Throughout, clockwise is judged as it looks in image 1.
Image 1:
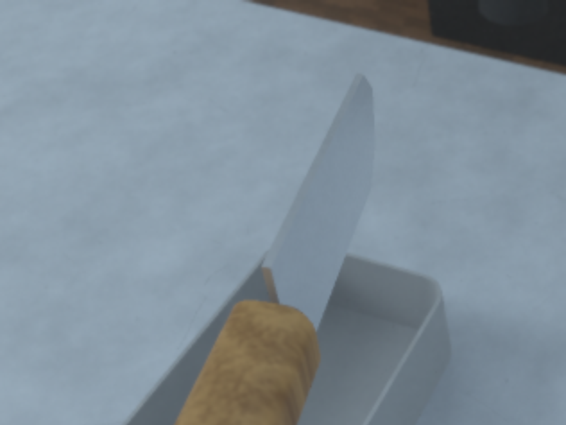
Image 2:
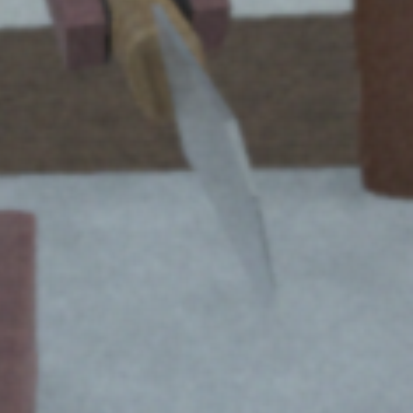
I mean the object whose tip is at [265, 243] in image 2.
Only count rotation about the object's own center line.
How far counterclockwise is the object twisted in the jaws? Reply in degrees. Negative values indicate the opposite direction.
-9
